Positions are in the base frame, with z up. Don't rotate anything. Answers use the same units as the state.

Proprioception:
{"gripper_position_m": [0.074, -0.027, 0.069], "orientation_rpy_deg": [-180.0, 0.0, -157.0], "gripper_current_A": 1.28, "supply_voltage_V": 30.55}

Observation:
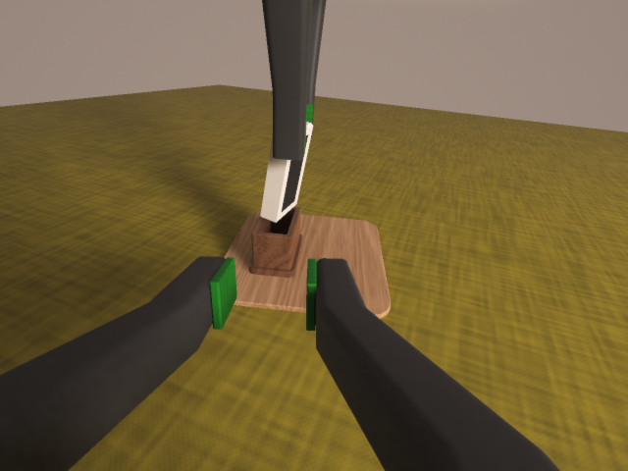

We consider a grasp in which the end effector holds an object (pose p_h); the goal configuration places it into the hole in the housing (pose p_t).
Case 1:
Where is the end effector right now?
[0.074, -0.027, 0.069]
